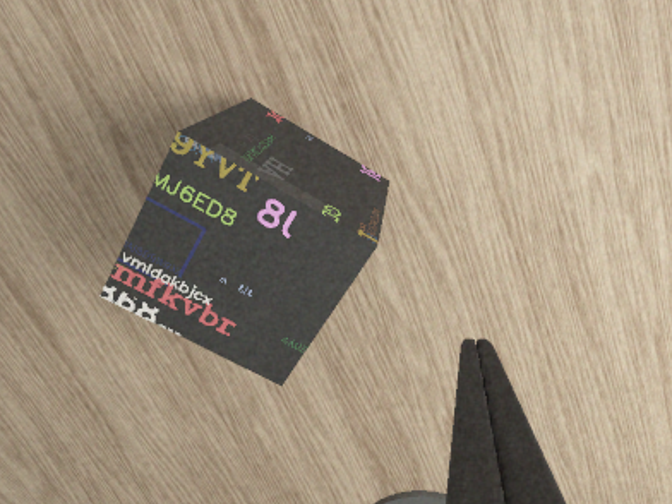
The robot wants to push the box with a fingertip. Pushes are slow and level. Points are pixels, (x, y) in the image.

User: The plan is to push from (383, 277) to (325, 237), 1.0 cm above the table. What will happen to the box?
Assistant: It slides along with almost no turn.
